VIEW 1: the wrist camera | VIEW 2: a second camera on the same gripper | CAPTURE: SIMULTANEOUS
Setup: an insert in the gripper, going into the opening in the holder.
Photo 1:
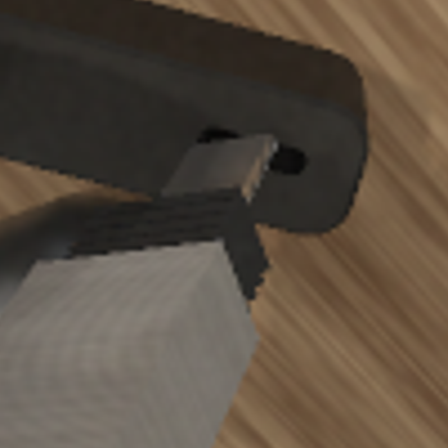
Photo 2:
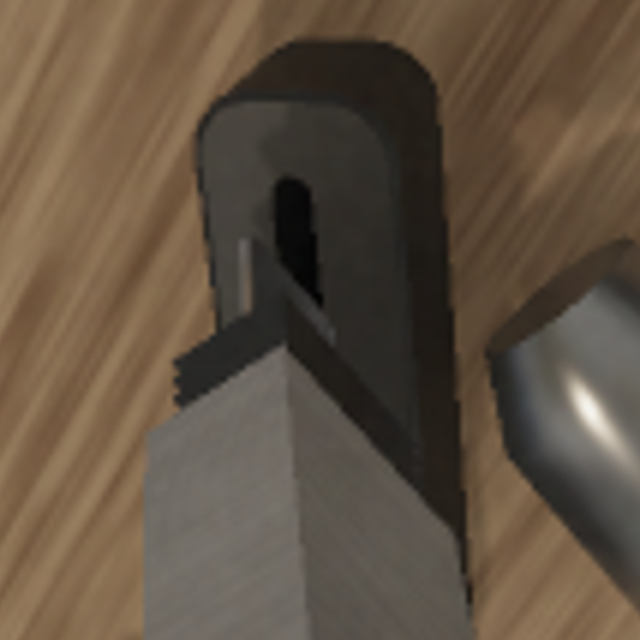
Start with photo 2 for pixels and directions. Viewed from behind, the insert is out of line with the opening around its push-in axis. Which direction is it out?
Counterclockwise
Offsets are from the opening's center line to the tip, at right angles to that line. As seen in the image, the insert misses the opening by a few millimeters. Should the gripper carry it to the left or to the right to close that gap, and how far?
To the right, 0.6 mm
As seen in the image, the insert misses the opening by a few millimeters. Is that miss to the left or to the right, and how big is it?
To the left, 0.6 mm
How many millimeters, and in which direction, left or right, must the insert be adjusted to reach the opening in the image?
0.6 mm, right
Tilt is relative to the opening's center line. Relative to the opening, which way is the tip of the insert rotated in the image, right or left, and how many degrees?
Left, 14 degrees
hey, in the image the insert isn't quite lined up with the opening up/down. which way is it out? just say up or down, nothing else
down
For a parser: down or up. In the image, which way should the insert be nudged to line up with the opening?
up
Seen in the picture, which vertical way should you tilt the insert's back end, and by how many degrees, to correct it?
Up, 11°
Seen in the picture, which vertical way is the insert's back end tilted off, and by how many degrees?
Down, 11°
